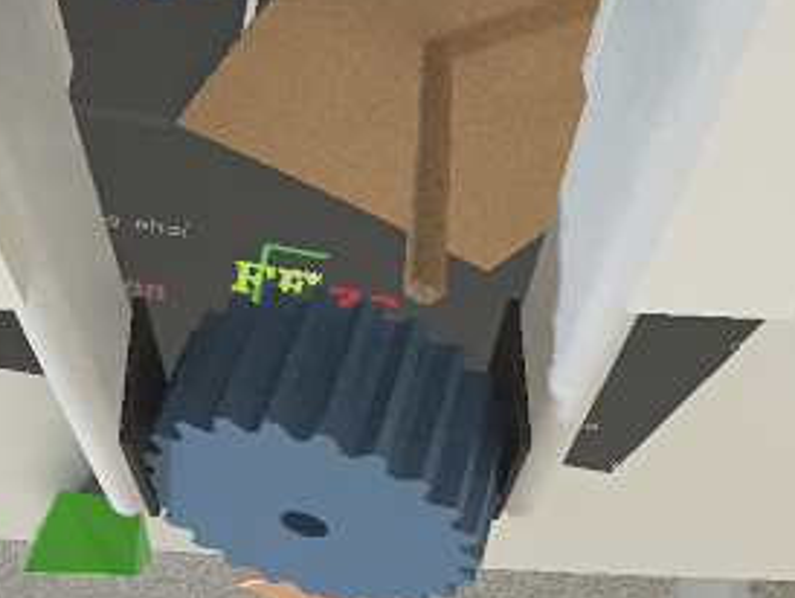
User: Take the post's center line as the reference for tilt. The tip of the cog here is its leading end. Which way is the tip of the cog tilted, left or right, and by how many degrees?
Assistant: Right, 10.8 degrees

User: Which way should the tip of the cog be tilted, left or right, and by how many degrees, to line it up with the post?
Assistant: Left, 10.8 degrees

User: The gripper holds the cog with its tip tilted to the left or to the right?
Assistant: The tip is tilted to the right.

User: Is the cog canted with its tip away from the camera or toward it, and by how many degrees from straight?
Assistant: Tip away from the camera, 4.5°

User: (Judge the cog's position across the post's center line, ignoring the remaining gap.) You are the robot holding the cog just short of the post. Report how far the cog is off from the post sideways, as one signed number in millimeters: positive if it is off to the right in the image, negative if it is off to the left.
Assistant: -10.4 mm

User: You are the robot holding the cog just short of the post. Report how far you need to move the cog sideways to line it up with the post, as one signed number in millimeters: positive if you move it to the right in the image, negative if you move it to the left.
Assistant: +10.4 mm

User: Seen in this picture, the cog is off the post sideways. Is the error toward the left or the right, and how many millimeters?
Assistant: Toward the left, 10.4 mm

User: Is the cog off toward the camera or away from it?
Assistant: toward

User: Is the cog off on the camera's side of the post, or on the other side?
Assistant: the camera's side
